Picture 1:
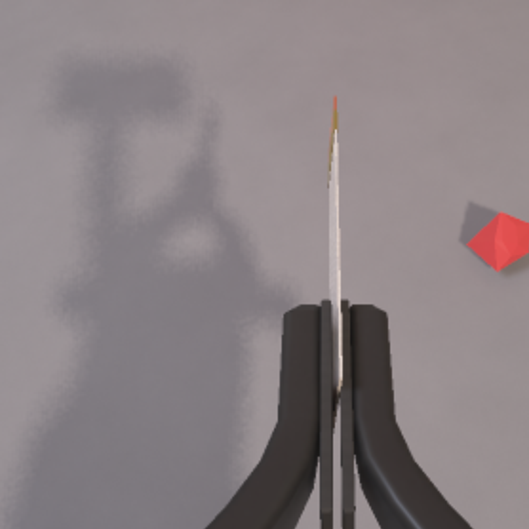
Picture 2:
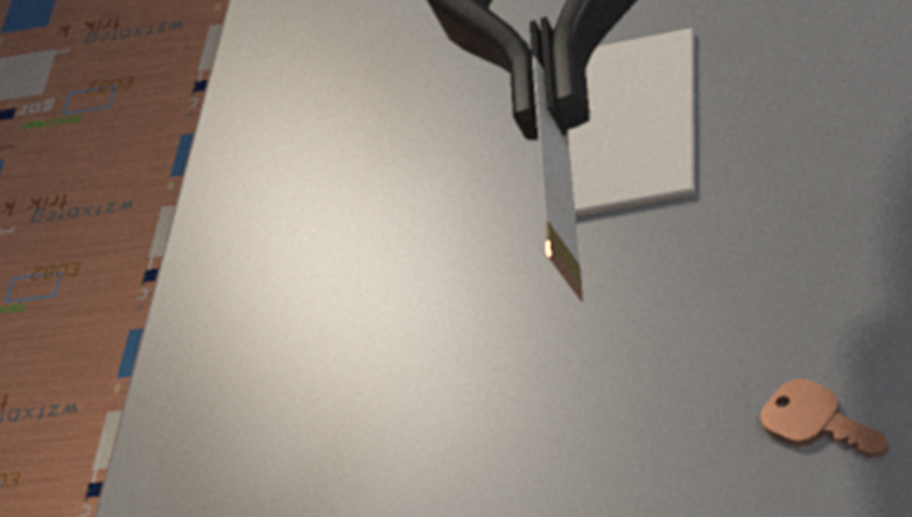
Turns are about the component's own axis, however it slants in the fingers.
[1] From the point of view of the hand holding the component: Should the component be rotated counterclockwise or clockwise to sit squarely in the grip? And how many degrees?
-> 5° counterclockwise
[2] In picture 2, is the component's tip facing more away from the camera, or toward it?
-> Toward
